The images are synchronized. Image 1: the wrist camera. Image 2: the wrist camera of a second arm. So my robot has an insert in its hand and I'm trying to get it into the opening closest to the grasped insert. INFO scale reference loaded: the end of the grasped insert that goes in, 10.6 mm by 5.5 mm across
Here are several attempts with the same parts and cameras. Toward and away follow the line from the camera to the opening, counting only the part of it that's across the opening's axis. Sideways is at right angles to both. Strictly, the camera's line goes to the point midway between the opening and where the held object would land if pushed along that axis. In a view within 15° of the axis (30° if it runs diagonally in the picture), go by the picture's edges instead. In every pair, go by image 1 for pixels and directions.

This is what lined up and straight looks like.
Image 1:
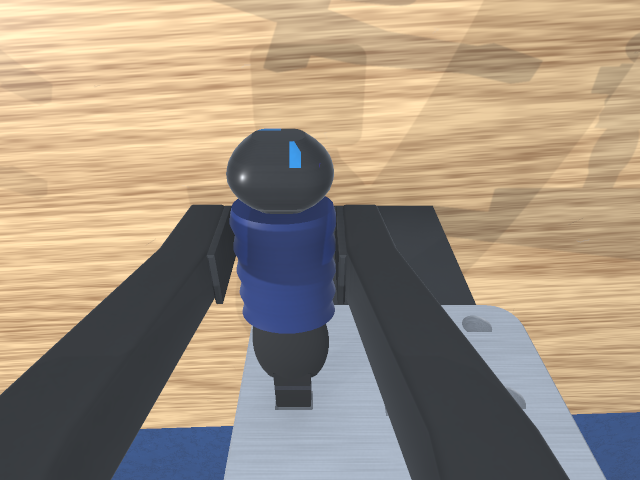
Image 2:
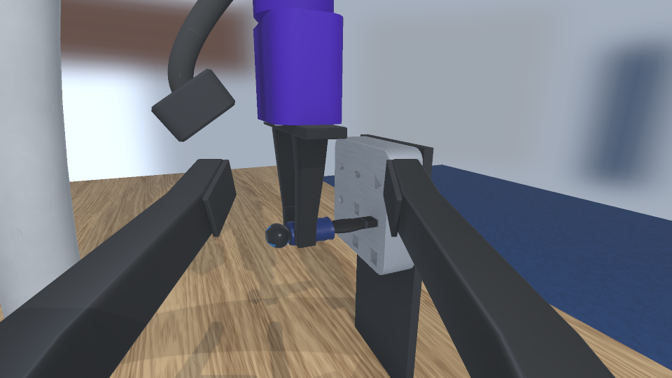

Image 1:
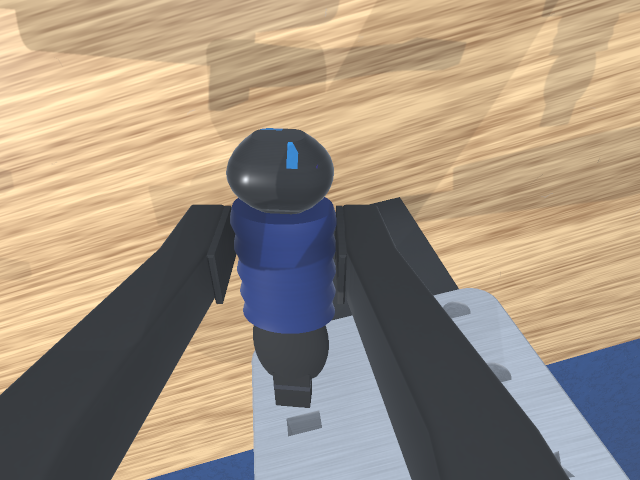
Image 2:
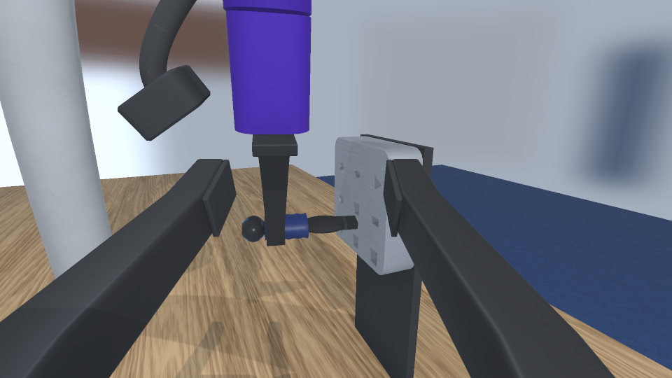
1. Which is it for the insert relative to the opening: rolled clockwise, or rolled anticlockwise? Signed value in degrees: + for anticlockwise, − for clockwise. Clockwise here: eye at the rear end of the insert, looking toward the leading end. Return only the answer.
-14
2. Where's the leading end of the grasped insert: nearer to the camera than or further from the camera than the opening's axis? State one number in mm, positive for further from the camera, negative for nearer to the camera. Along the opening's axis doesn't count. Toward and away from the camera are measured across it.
-1.5
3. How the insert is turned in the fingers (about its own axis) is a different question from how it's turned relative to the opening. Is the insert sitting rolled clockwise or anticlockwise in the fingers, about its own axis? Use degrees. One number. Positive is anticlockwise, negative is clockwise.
-5
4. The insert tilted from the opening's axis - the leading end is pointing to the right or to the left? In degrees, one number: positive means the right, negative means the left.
-10
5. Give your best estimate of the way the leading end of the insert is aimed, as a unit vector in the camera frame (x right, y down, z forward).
[0.00, 0.82, 0.57]

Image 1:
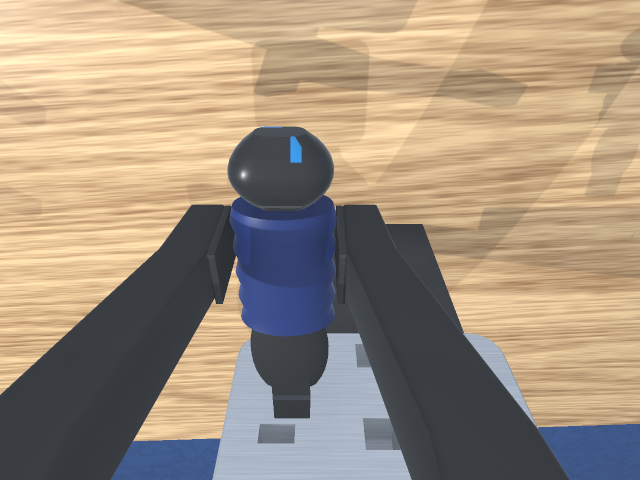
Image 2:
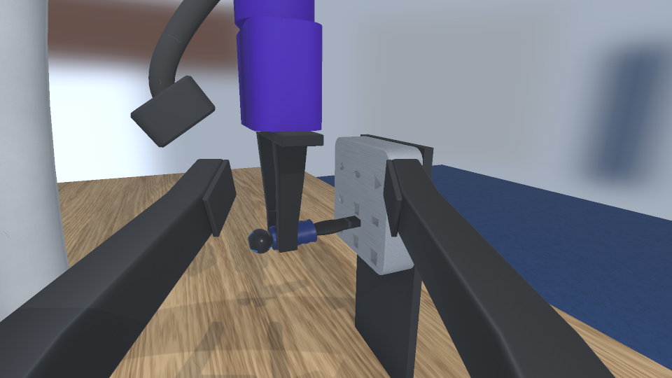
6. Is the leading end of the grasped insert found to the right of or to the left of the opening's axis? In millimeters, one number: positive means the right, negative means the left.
5.5
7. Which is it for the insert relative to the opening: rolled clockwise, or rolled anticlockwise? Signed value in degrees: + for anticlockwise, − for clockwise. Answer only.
0
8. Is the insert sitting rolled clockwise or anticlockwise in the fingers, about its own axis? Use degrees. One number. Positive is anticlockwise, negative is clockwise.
0
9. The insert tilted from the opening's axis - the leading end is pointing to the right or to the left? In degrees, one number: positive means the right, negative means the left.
-1
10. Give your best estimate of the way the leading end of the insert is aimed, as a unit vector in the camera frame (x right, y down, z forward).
[0.00, 0.85, 0.52]

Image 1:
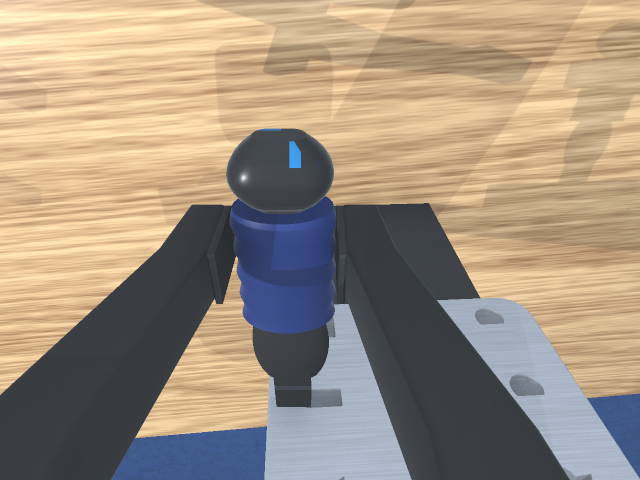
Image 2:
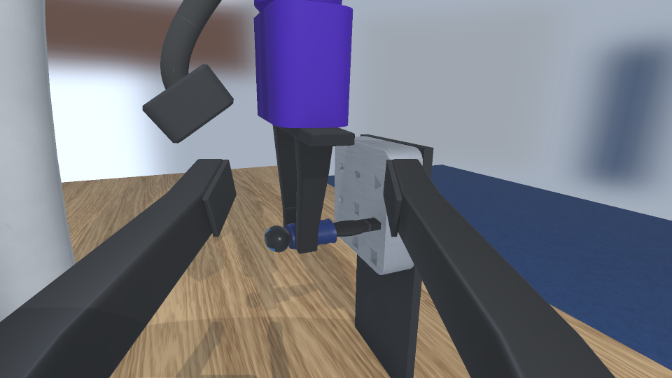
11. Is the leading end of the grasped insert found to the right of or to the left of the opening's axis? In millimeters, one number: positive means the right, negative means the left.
-9.3
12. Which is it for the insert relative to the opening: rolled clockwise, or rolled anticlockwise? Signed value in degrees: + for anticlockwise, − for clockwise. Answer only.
-3
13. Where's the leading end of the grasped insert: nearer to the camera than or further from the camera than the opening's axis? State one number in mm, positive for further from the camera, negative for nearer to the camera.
-1.9
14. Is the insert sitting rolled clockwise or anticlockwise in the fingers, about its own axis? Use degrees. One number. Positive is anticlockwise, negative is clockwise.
0
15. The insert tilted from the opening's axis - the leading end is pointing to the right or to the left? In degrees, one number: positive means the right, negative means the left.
0
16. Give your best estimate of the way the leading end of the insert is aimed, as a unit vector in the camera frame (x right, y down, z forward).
[0.00, 0.82, 0.57]

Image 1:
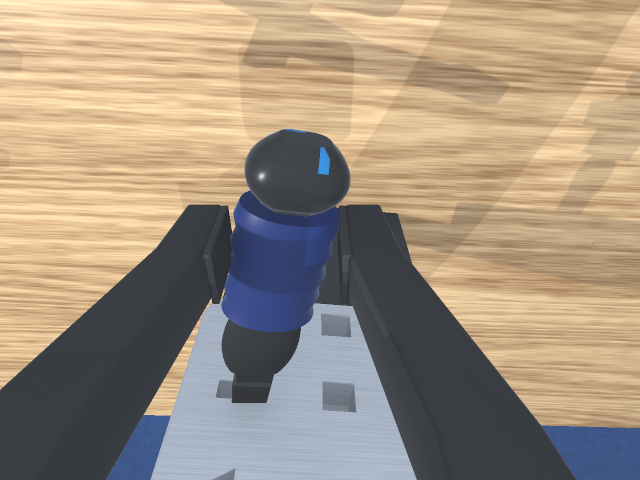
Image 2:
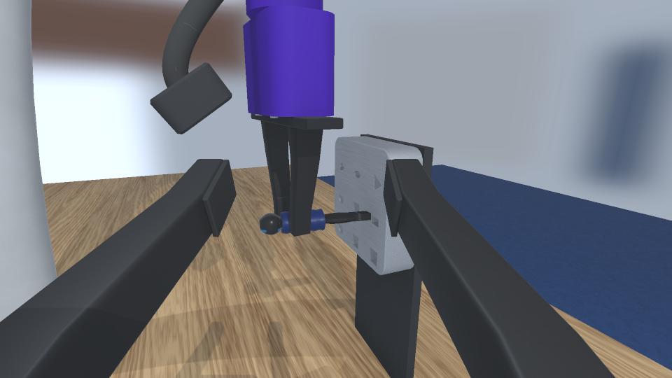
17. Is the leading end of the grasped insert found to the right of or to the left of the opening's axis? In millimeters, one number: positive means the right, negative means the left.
4.1
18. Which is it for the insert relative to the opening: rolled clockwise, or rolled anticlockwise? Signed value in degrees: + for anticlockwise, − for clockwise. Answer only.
9
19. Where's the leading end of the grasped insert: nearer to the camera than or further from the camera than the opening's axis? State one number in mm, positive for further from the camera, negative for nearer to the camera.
-4.4
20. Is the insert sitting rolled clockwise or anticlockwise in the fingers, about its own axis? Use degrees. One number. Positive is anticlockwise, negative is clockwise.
9
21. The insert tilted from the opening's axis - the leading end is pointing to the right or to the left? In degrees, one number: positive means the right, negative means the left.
-7
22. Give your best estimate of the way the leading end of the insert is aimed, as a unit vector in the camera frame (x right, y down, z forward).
[-0.23, 0.79, 0.56]
